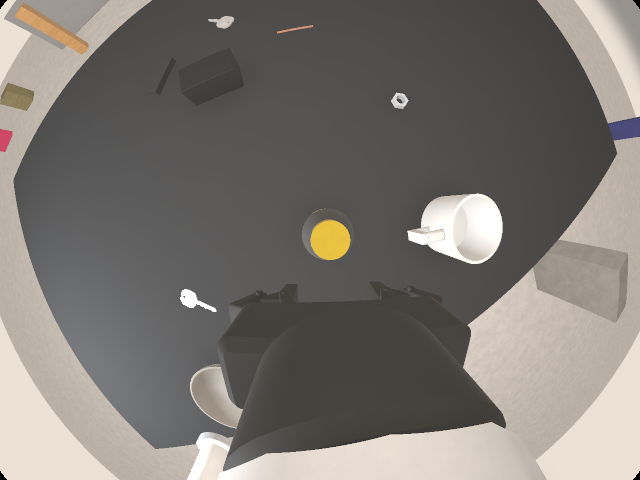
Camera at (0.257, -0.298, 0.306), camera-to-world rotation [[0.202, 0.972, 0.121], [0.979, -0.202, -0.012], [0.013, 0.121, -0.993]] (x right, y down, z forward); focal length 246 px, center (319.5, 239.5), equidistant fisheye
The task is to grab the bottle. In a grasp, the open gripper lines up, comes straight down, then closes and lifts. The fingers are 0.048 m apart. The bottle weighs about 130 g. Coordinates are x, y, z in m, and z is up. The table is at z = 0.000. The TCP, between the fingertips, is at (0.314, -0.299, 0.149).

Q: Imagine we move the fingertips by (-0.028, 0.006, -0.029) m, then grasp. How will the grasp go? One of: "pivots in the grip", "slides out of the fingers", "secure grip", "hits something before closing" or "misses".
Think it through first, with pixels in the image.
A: Open fingertips: (301, 246) and (363, 244)
Their height above the table: 0.120 m
Way in: clear.
The fingers overlap it by 0.015 m from their tips.
Width at the pads: 0.027 m
Once gripped, the pads press on it head-on.
Weight: about 130 g
Center of mass: (326, 231), 0.006 m horizontally from the middle of where it's gripped
The pads can hold that.
Answer: secure grip
